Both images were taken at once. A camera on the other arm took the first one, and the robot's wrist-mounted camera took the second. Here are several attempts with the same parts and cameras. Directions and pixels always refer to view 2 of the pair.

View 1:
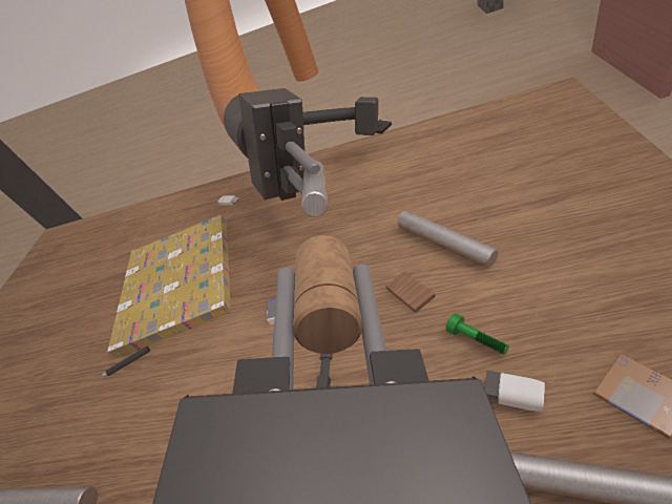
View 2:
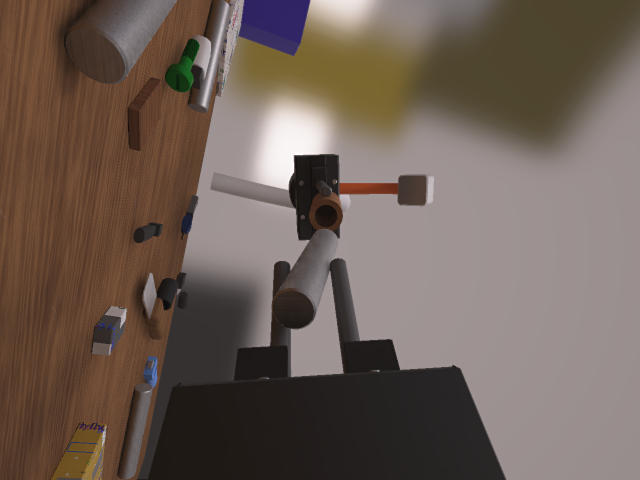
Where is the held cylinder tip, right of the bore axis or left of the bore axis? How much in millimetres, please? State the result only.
0 mm
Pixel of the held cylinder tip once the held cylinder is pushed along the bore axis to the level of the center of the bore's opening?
(325, 219)

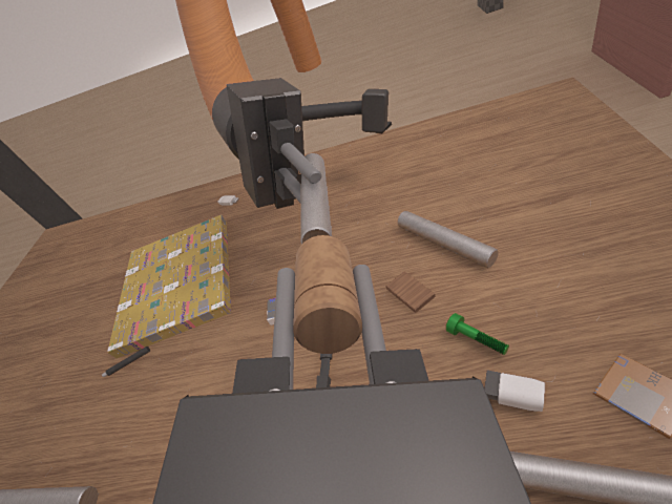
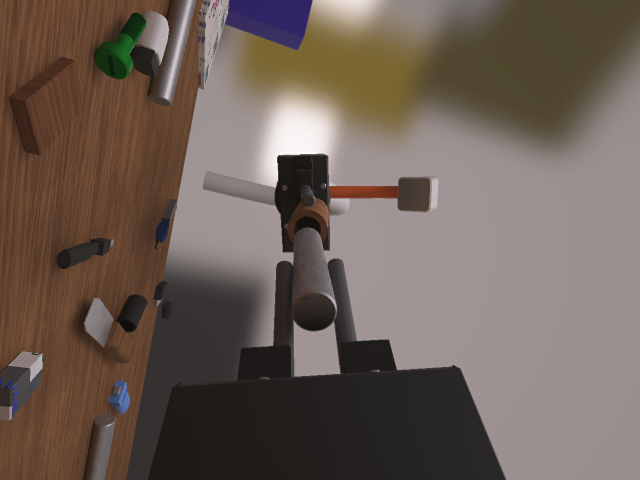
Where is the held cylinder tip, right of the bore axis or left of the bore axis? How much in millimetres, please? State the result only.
2 mm right
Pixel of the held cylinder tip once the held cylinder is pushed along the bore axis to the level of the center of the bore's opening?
(309, 233)

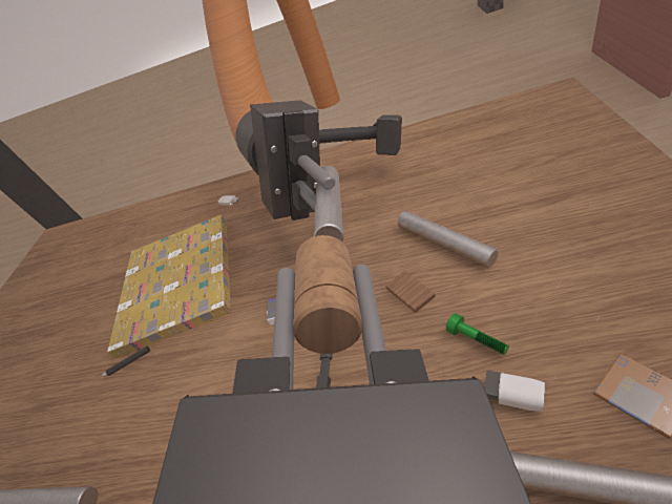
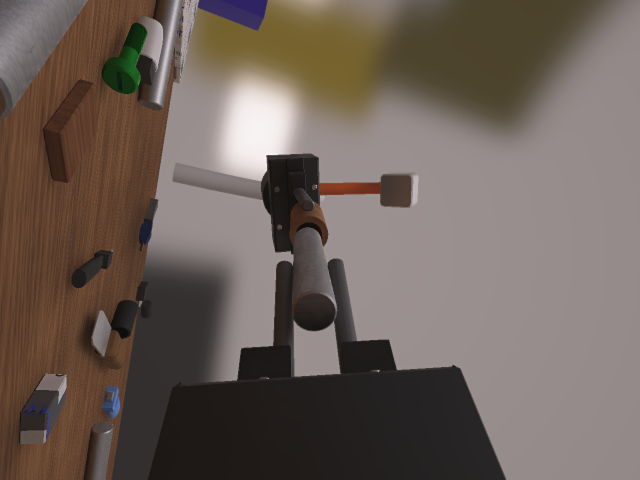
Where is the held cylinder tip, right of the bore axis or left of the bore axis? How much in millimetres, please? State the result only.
1 mm left
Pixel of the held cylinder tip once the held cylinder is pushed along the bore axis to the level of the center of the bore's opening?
(306, 229)
